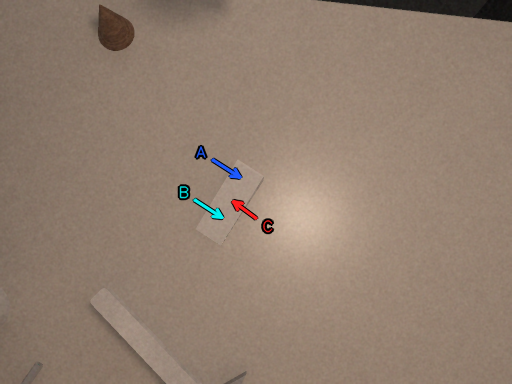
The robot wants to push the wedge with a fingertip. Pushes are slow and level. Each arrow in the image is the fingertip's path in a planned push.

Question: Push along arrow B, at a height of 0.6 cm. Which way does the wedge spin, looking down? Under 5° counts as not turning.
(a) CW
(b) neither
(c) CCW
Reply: c
